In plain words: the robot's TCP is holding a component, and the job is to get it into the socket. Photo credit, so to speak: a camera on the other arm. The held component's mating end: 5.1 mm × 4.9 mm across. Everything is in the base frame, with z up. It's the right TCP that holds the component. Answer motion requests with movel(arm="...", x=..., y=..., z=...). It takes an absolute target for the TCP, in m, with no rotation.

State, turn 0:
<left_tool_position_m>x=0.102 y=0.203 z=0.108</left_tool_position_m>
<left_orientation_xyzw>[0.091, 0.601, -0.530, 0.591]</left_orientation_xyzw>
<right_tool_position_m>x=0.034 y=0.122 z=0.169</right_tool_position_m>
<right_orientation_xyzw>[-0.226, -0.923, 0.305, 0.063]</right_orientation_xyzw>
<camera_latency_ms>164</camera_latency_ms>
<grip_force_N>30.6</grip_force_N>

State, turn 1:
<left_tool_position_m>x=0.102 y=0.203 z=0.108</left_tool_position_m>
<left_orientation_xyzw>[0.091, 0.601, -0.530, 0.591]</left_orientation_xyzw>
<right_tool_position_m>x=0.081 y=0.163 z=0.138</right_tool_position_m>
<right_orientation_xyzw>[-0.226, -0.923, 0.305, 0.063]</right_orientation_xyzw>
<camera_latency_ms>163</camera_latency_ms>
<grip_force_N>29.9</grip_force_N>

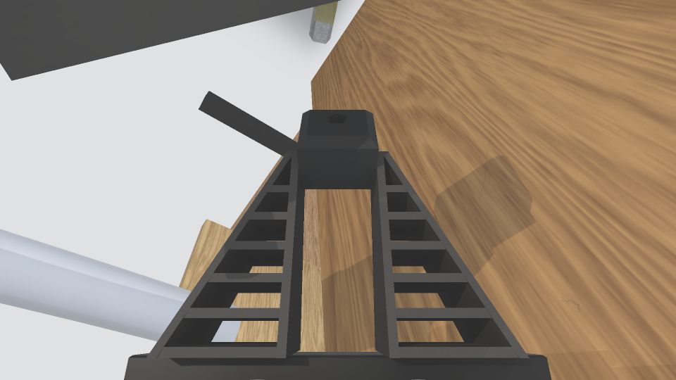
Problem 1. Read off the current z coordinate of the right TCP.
0.138 m
